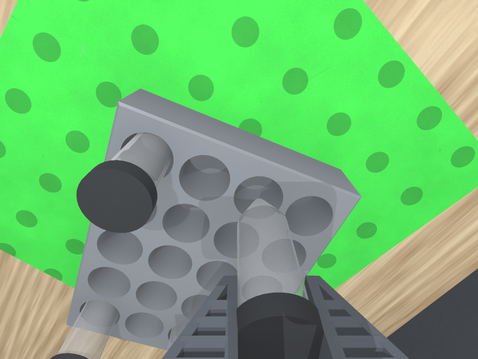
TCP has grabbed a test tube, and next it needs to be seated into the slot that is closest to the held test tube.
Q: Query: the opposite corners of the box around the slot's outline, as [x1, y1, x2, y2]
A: [233, 176, 283, 219]

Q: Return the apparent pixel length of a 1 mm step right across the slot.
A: 1.8

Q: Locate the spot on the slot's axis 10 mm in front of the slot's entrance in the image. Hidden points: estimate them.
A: (259, 207)

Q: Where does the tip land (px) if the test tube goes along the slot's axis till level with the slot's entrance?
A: (258, 196)

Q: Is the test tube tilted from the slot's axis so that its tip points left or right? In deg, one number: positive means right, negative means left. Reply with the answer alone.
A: 0

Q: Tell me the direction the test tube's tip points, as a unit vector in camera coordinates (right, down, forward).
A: [0.00, -0.44, 0.90]

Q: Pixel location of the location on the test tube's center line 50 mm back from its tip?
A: (268, 270)

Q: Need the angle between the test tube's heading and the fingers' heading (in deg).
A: 2°

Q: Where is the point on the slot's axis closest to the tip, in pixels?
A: (259, 204)

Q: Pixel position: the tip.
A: (259, 203)

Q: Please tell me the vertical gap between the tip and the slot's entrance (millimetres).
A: 6.8 mm

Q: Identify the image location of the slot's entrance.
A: (258, 198)

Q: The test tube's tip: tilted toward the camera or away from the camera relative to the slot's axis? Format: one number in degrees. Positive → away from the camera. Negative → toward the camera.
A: 0
